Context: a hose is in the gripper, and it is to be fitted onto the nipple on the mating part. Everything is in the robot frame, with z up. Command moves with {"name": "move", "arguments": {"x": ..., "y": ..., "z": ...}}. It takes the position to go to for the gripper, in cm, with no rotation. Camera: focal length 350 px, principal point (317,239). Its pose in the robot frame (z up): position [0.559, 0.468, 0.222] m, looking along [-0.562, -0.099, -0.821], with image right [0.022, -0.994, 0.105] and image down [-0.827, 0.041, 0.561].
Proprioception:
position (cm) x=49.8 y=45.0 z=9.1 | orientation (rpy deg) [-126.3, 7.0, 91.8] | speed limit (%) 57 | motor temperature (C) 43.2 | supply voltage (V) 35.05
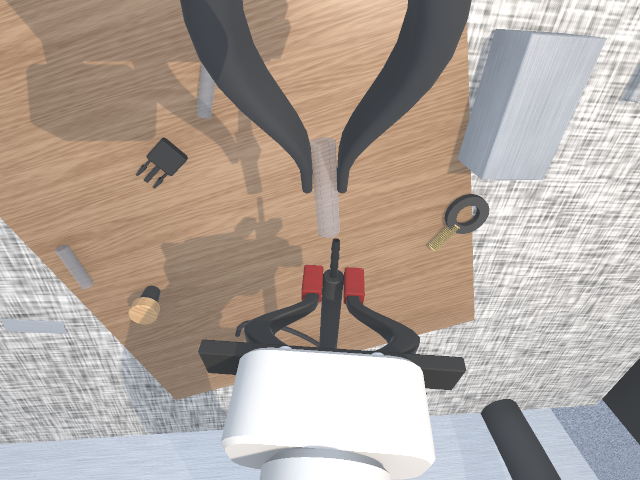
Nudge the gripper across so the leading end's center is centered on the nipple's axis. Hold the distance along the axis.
{"name": "move", "arguments": {"x": 49.8, "y": 44.7, "z": 9.3}}
